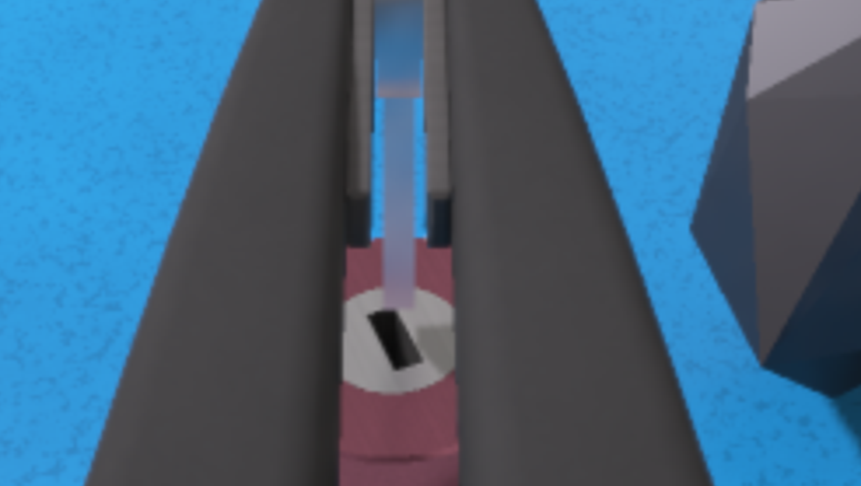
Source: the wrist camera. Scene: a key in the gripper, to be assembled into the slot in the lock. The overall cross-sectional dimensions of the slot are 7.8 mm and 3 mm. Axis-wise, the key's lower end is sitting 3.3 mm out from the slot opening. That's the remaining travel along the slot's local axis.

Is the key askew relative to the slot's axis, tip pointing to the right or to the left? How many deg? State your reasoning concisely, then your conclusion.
Tip at (398, 300)
30 mm back along its center line: (398, 53)
If it were straight, that would be at (387, 35)
The difference has a component of 10.8 px to the right
At about 11.54 px/mm, that's 10.8 / 11.54 = 0.9 mm
Its upper end leans asin(0.9 / 30) = 2° that way, so its tip points to the left
=> left, 2°
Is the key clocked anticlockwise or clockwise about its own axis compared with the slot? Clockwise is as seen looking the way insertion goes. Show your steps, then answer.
Across its tip, its midline runs from (384, 300) to (413, 300)
Matched to the slot, that would run from (385, 304) to (412, 296)
So it's rolled about 21° clockwise
=> clockwise
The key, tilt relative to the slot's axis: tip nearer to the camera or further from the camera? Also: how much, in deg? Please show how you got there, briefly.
Tip at (398, 300)
30 mm back along its center line: (398, 53)
If it were straight, that would be at (387, 35)
The difference has a component of 16.8 px nearer to the camera
At about 6.8 px/mm, that's 16.8 / 6.8 = 2.5 mm
Its upper end leans asin(2.5 / 30) = 5° that way, so its tip points further from the camera
=> further, 5°
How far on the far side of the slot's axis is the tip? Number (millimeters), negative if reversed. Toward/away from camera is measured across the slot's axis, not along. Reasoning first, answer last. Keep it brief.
Tip at (398, 300), slot at (394, 338)
Gap along the axis ≈ 3.3 mm
Pushed straight in, it lands at (400, 327)
Its miss has a component of 10.9 px further from the camera
Scale that way ≈ 7.8 px/mm
Offset = 10.9 / 7.8 = 1.4 mm
=> 1.4
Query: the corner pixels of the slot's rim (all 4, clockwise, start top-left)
(365, 315), (394, 306), (424, 362), (394, 372)
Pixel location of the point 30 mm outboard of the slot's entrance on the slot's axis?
(382, 77)
